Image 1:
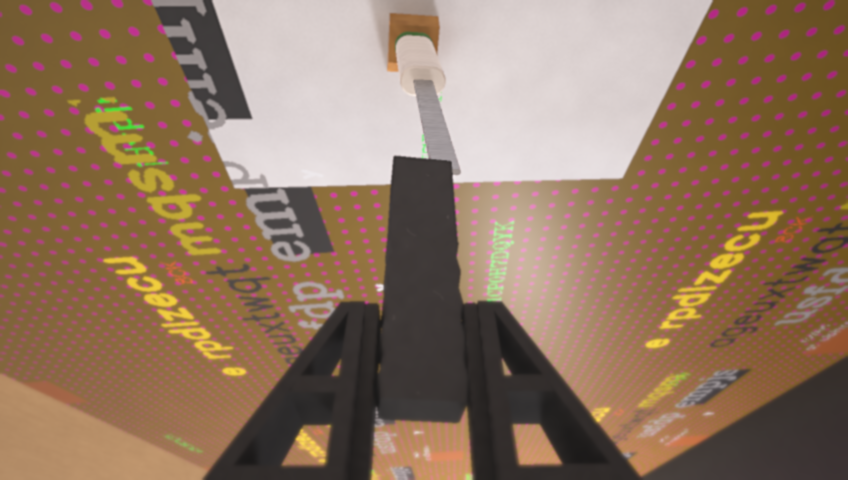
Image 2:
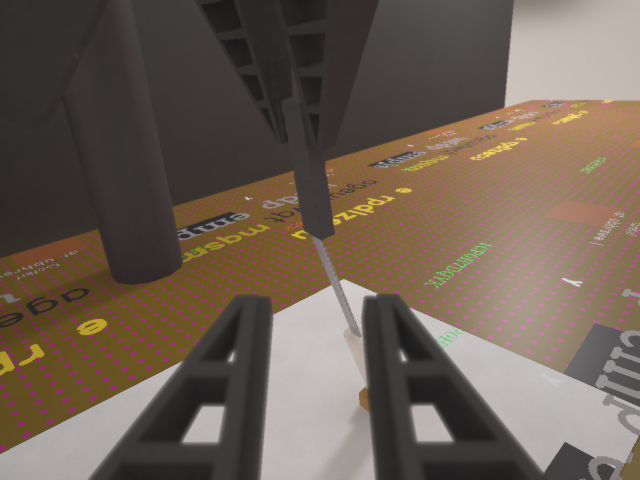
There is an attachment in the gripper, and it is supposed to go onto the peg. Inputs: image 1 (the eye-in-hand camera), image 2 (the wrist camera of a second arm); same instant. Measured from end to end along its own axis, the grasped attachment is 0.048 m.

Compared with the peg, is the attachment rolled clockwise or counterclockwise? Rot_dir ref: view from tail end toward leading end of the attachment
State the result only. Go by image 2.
Clockwise

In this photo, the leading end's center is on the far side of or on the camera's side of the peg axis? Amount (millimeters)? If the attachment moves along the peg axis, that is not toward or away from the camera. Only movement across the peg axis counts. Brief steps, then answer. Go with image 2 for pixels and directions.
Image 2: leading end at (319, 232), peg at (314, 231)
Image 1: leading end at (420, 170), peg at (446, 171)
Let g be the gap along the axis, d the offset away from image 2's camera, and s the offset to the right in image 2
s ≈ 1.5 mm
In image 2 it looks -1.2 mm out along the axis: 0.86 g + 0.52 d = -1.2
In image 1 it looks -4.6 mm across the axis (right is positive): 0.69 d - 0.72 s = -4.6
Solving: g = 1.7 mm, d = -5.1 mm
=> 5.1 mm to the camera's side

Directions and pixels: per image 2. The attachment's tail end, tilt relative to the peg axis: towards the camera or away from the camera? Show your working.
If it were straight, the attachment would be seen about 58° from end-on
It's seen about 61° from end-on
Its tail end leans 61 - 58 = 3° away from the camera, so its leading end points towards the camera
=> Away

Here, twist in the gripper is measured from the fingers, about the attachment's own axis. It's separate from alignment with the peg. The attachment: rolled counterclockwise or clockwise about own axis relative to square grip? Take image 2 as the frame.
Clockwise
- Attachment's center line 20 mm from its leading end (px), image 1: (421, 246)
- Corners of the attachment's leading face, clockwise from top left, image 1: (393, 154), (452, 159), (446, 186), (390, 180)
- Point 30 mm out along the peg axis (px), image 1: (470, 266)
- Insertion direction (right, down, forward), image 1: [-0.08, -0.57, 0.82]
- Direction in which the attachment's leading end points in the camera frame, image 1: [0.00, -0.72, 0.70]
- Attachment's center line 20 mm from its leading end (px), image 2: (311, 181)
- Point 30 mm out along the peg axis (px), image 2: (285, 161)
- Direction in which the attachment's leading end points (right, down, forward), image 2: [0.14, 0.86, 0.48]
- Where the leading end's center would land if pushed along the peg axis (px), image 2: (320, 236)
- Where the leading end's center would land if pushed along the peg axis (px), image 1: (420, 166)

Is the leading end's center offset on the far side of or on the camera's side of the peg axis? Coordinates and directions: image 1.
Camera's side

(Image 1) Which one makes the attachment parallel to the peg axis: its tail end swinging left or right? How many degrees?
6 degrees right

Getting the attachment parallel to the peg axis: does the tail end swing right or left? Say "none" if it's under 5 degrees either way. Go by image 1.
Right
